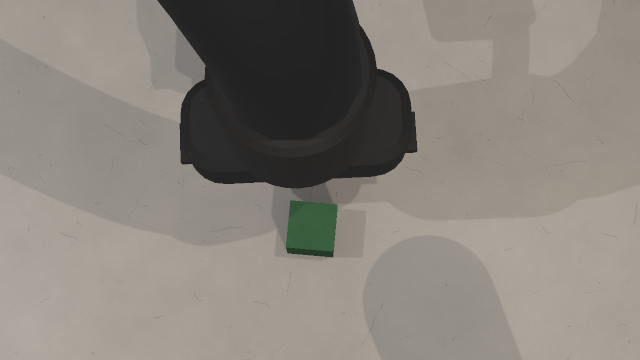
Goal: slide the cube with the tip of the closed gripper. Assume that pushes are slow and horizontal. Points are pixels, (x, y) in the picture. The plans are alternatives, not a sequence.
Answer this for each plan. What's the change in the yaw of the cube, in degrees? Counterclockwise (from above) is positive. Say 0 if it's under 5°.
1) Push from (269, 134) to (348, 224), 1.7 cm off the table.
-36
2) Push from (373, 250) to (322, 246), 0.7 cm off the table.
-17
